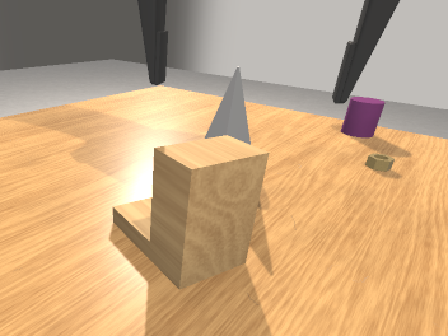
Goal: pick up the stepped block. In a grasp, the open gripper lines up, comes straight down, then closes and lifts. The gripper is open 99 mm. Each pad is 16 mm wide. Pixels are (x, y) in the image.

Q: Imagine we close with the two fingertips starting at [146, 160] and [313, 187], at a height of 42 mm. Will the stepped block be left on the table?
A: Yes
